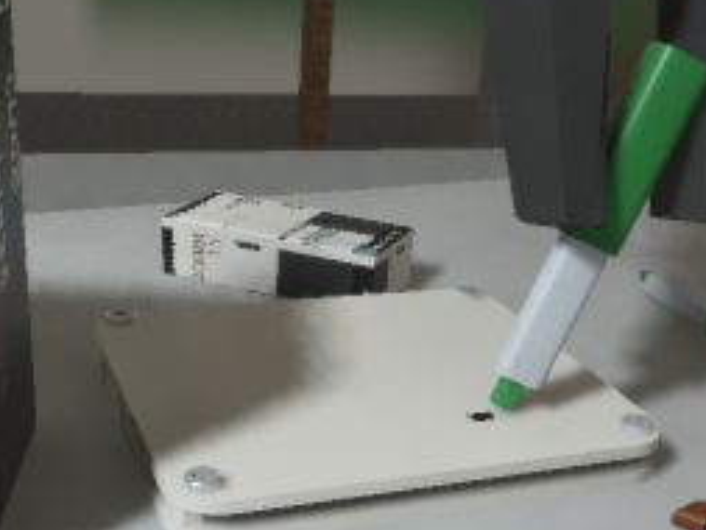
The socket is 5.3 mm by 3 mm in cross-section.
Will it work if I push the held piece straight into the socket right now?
Not yet. Tilt the held piece's back end 19° left and 12° toward the camera, pivoting on its tip. Turn it 14° counterclockwise, as seen from its back end. Move the held piece 3.2 mm left and 2.2 mm toward the camera. Then guide it straight in.

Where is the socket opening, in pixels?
(482, 416)

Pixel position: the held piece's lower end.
(501, 406)

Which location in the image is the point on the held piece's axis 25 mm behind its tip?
(567, 279)

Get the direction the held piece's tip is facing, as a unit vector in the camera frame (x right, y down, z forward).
[-0.42, 0.87, 0.24]

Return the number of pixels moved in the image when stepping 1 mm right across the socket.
5.7

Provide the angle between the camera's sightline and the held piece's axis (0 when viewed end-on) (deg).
78°

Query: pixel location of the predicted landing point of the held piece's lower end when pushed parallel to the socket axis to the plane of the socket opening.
(501, 413)

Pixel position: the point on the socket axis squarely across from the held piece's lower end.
(482, 409)

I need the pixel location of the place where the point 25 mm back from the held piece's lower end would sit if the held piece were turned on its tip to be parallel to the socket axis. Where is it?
(520, 272)

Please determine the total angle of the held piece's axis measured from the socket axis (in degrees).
23°
